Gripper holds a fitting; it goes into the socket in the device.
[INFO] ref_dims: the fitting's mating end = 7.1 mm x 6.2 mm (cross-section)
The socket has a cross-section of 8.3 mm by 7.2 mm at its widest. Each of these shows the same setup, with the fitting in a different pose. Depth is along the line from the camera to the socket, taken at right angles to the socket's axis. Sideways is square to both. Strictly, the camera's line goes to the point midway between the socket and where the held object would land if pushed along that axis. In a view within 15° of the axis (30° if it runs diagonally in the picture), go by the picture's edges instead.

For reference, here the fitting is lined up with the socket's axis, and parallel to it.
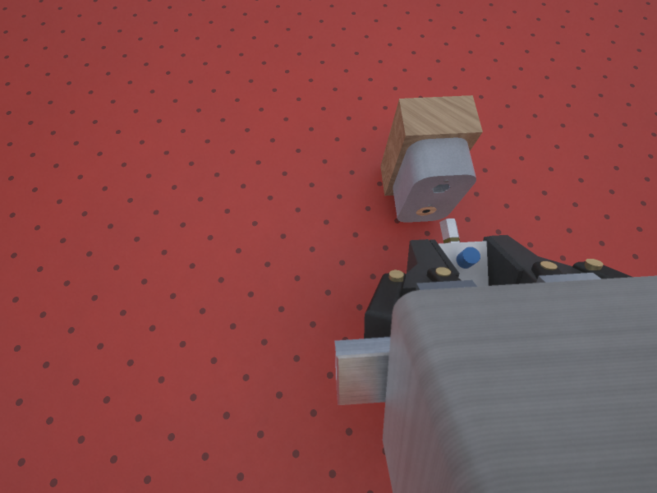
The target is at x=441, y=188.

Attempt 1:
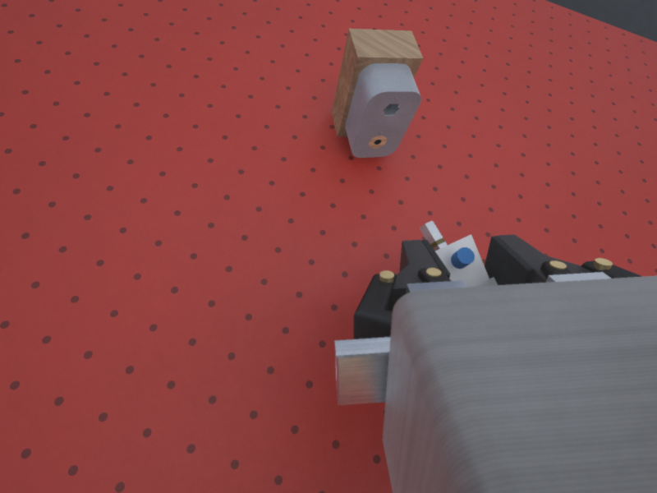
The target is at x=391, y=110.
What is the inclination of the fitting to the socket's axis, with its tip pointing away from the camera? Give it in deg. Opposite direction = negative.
-9
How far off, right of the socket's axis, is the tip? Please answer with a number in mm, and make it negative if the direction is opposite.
-1.3
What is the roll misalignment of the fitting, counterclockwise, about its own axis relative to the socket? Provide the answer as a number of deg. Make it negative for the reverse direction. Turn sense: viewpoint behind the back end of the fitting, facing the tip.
9
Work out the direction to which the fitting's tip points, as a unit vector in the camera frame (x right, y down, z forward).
[-0.42, -0.86, 0.29]

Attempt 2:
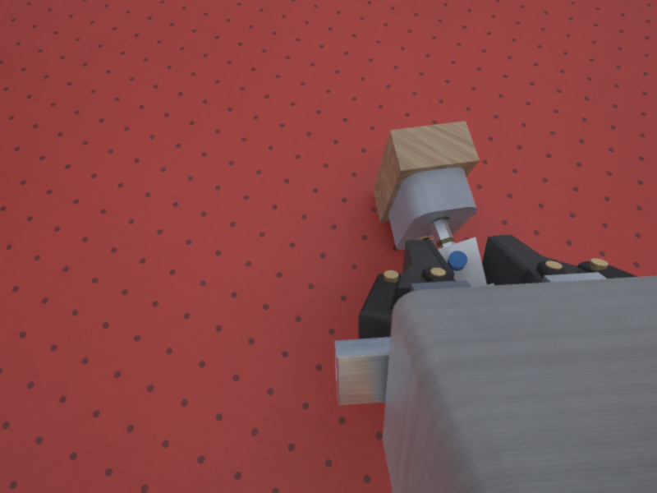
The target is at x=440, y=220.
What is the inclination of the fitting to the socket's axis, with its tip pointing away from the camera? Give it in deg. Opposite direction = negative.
-3
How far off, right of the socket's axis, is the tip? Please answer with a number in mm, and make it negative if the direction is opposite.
-1.5
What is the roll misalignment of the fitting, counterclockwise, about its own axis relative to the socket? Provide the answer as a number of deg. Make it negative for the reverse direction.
18
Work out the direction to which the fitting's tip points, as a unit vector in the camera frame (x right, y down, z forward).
[-0.25, -0.92, 0.31]

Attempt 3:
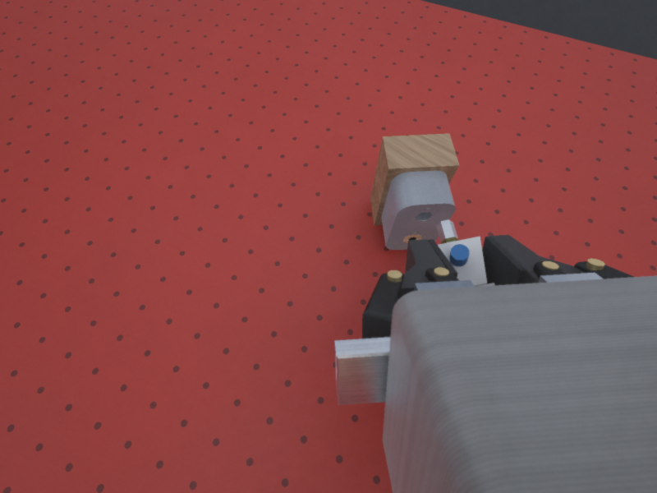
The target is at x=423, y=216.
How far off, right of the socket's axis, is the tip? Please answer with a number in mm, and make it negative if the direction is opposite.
8.2
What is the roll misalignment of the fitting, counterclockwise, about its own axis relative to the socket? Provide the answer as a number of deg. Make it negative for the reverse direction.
16
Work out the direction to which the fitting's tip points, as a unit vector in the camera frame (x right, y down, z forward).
[-0.10, -0.89, 0.44]
